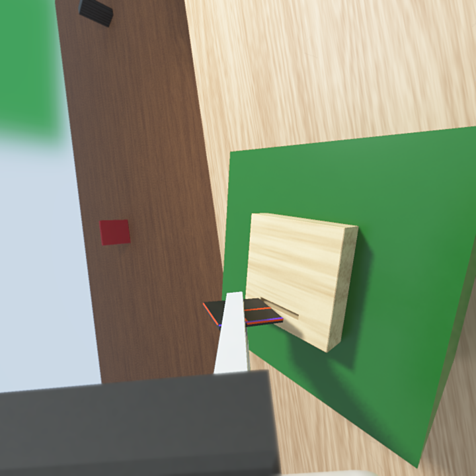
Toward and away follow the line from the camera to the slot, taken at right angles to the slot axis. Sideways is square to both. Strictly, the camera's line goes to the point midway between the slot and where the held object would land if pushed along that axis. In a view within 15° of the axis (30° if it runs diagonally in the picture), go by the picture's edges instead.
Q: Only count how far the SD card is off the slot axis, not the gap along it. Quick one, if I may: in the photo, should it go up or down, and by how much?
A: Down, 1.1 mm
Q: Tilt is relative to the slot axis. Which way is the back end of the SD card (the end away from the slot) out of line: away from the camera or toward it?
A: Away from the camera
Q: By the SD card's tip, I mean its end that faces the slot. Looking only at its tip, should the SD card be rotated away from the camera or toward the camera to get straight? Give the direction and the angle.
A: Away from the camera, 13°
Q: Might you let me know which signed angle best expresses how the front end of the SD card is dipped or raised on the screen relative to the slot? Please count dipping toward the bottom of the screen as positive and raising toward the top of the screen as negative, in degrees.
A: +14°
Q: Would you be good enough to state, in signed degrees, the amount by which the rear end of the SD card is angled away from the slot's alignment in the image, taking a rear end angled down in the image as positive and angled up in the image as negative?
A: -14°
